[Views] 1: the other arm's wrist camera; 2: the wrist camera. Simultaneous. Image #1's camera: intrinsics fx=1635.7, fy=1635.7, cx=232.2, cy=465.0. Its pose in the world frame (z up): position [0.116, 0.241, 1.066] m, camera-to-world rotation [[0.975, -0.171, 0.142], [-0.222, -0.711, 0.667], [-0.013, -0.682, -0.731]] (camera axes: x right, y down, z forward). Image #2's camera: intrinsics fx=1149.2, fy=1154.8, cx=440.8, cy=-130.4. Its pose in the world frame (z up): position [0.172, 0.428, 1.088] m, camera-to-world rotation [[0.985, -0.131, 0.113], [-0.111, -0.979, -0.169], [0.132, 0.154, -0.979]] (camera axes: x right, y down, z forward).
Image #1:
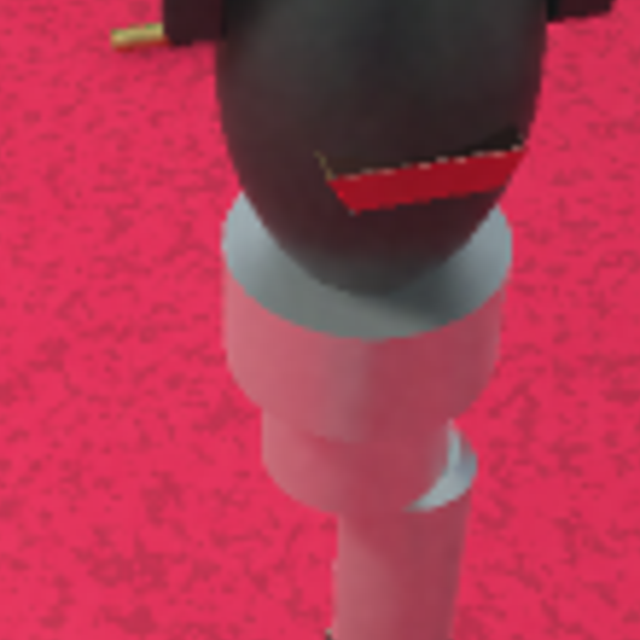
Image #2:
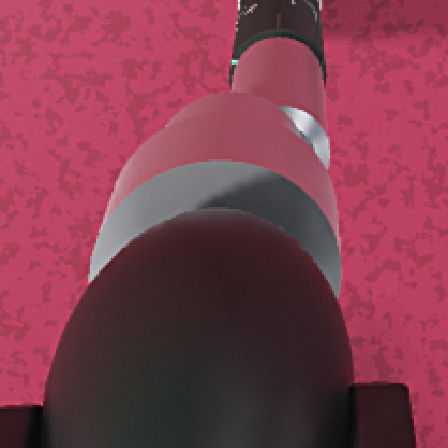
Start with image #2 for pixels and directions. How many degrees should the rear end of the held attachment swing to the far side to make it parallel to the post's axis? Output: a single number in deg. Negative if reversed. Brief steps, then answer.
If it were straight, the held attachment would be seen about 23° from end-on
It's seen about 25° from end-on
Its rear end leans 25 - 23 = 2° to the far side, so its leading end points to the near side
=> -2
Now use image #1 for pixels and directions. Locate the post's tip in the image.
(410, 447)
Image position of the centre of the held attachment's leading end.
(354, 446)
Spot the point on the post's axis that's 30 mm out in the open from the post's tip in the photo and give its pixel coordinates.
(429, 240)
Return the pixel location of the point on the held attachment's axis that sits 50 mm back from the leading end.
(376, 76)
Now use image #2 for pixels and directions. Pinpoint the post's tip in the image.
(276, 162)
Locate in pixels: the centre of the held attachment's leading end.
(231, 162)
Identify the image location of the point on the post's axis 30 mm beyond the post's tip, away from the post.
(274, 265)
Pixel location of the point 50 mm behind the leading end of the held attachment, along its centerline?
(204, 379)
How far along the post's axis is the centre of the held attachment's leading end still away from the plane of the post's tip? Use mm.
0.4 mm
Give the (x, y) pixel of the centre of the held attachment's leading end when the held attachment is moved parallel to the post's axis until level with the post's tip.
(231, 161)
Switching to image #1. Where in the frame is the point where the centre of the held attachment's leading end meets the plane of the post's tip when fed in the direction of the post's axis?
(354, 448)
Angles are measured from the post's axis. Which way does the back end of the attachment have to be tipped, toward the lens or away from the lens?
Away from the lens
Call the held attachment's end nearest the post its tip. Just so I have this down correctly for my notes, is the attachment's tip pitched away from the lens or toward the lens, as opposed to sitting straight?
Away
